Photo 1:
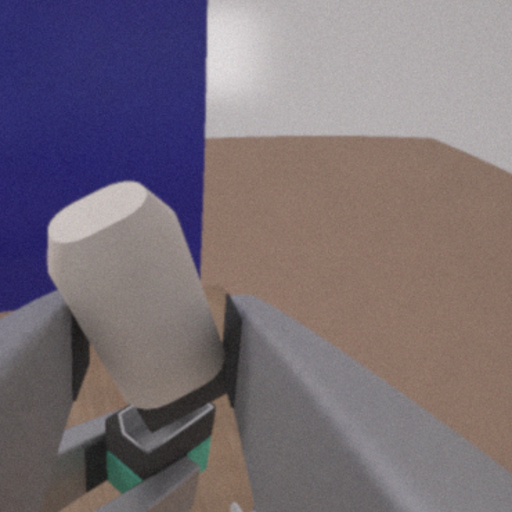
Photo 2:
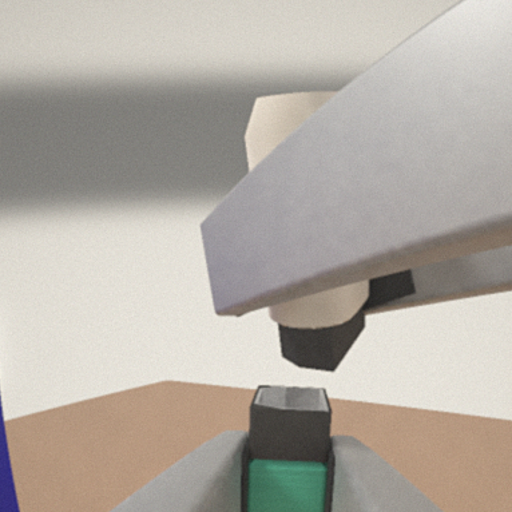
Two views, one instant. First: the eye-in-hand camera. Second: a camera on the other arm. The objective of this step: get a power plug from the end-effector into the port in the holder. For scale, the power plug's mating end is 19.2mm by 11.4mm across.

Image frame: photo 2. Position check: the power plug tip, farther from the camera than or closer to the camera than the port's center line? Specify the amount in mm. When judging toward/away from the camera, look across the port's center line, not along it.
Farther, 0.4 mm

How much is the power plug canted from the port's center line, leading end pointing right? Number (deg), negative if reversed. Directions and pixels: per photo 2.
+7

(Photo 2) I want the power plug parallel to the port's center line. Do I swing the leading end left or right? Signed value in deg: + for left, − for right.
+7

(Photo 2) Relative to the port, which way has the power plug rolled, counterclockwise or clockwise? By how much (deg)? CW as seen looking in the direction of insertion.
Clockwise, 24 degrees

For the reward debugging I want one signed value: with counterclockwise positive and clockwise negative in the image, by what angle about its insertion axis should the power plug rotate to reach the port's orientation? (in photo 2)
24°

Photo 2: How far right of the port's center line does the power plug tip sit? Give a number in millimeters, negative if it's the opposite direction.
+5.6

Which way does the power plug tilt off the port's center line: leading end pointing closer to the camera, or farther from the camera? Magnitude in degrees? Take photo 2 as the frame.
Farther, 21 degrees

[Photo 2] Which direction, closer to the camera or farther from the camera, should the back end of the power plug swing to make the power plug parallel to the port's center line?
Farther
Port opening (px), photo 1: (161, 414)
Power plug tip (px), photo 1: (183, 393)
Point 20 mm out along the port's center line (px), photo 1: (165, 345)
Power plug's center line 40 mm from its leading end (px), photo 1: (112, 243)
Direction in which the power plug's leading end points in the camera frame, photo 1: [0.32, 0.72, 0.62]
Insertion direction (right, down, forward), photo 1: [-0.03, 0.85, 0.53]
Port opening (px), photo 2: (291, 396)
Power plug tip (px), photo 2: (323, 345)
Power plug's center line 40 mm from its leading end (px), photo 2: (303, 132)
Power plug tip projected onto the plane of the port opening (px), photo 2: (320, 398)
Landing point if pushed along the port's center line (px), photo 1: (180, 427)
